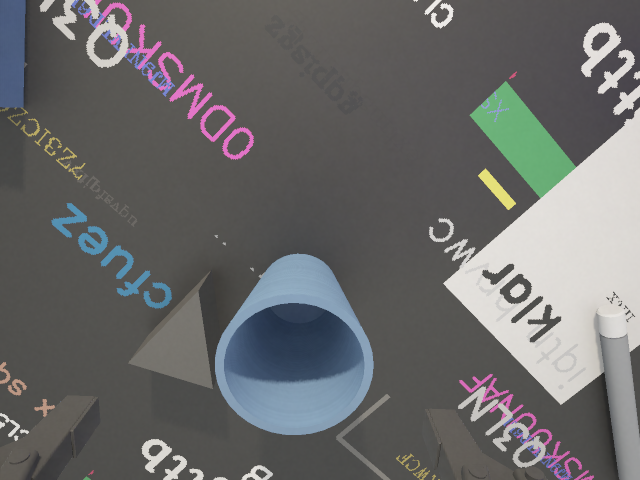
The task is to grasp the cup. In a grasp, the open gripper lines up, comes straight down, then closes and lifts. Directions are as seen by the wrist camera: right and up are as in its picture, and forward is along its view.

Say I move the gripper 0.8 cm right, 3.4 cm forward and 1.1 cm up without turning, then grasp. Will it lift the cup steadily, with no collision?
Yes

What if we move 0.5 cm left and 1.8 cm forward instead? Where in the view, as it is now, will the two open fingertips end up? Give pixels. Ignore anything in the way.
(110, 390) and (397, 401)

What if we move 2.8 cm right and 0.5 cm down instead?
(187, 424) and (508, 436)

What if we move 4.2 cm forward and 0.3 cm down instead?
(149, 378) and (400, 388)

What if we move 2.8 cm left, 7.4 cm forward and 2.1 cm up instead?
(117, 308) and (332, 318)

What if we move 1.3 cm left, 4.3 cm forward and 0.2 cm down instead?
(117, 376) and (368, 385)

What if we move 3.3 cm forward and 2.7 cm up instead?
(140, 309) and (403, 321)

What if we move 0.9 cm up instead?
(99, 382) and (423, 394)
